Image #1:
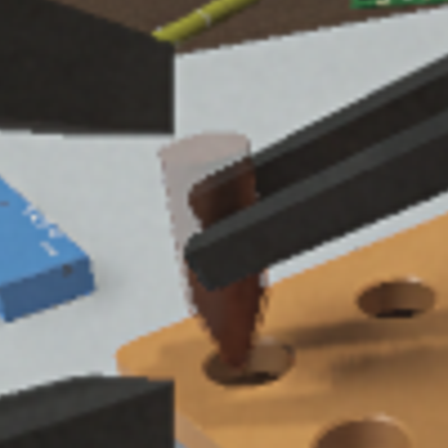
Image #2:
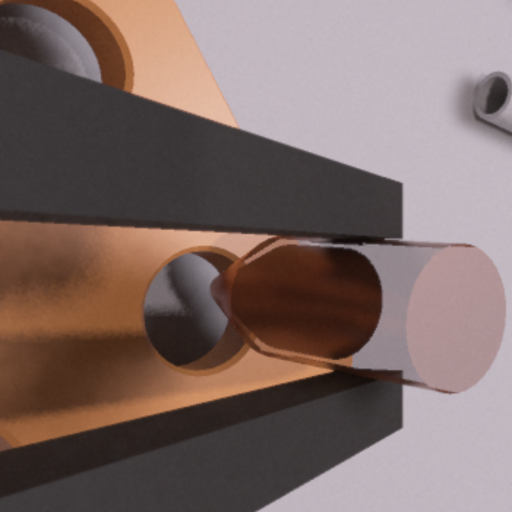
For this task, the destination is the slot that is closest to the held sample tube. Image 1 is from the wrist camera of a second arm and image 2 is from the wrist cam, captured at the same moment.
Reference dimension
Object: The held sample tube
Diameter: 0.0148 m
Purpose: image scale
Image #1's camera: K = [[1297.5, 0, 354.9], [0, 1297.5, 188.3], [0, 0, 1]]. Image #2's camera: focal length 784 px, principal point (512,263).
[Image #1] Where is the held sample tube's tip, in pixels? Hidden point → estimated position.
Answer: (238,366)
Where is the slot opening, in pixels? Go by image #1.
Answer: (249,361)
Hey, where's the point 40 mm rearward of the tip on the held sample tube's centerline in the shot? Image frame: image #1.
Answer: (205,152)
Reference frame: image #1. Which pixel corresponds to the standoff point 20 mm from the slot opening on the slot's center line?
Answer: (236,262)
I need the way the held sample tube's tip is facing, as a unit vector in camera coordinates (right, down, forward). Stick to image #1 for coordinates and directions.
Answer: [0.11, 0.93, 0.36]
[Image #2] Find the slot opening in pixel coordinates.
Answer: (205,310)
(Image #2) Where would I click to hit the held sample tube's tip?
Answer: (222,288)
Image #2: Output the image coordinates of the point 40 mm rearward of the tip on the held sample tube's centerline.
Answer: (452,317)
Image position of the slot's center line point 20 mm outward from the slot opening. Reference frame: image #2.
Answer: (300,317)
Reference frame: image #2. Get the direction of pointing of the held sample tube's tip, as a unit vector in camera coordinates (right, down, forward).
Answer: [-0.79, -0.05, 0.61]
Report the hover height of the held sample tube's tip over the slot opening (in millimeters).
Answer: 1.1 mm
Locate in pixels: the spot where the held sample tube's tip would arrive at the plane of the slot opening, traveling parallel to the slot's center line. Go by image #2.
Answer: (217,288)
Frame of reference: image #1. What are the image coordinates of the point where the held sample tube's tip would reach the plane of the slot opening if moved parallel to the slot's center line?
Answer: (239,371)
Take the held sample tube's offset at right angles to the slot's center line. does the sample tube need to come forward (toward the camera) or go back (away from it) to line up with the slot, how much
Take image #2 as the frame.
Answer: forward, 1.4 mm
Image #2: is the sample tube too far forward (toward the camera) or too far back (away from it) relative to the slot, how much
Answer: too far back, 1.4 mm
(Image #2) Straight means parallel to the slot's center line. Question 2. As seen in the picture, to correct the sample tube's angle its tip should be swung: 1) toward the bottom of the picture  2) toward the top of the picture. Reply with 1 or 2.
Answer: 1
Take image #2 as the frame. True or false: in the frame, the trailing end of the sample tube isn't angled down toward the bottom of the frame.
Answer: False
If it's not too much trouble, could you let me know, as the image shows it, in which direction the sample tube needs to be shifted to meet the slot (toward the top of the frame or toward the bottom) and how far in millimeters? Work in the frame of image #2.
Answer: Toward the bottom of the frame, 3.0 mm
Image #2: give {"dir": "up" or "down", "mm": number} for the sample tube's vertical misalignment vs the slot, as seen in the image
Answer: {"dir": "up", "mm": 3.0}
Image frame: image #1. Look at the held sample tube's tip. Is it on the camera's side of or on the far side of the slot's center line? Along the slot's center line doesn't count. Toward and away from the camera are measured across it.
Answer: Camera's side
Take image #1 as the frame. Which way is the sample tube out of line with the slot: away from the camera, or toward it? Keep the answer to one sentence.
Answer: It is out of line toward the camera.
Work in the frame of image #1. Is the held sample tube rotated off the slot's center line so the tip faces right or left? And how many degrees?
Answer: Right, 1 degree
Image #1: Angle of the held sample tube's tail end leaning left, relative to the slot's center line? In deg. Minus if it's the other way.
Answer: 1
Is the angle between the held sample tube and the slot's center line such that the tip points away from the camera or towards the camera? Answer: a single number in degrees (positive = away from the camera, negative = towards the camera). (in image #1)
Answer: -3
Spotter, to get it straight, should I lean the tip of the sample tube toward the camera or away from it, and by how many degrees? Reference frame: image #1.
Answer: Away from the camera, 3°
